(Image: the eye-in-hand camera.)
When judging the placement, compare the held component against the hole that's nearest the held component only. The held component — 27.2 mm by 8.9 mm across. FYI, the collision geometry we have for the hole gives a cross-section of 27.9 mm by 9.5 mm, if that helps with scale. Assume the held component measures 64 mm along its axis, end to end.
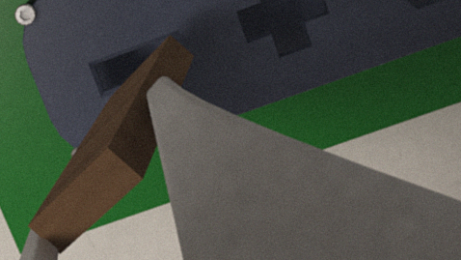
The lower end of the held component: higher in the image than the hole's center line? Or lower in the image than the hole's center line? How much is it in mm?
0.8 mm higher
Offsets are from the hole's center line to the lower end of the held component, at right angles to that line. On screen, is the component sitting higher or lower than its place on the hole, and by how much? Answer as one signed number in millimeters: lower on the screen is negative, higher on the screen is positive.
+0.8 mm
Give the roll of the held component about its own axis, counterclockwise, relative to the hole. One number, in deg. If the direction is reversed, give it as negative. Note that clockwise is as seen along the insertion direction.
29
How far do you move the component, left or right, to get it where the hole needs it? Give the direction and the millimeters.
2.1 mm left
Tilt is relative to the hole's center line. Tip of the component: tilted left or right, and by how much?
Right by 16°
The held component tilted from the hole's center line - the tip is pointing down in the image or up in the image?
Up
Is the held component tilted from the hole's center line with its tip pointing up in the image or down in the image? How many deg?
10° up
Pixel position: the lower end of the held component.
(150, 76)
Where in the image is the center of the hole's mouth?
(139, 64)
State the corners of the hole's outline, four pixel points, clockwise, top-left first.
(93, 65), (176, 35), (186, 63), (104, 92)
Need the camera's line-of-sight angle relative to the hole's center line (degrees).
13
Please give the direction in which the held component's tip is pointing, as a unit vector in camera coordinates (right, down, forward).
[0.28, -0.35, 0.89]
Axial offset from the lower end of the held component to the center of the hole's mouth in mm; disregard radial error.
Hard to tell when looking along the axis: about 10 to 30 mm. A look from the side would settle it.
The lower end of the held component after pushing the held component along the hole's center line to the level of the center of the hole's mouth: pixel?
(146, 62)
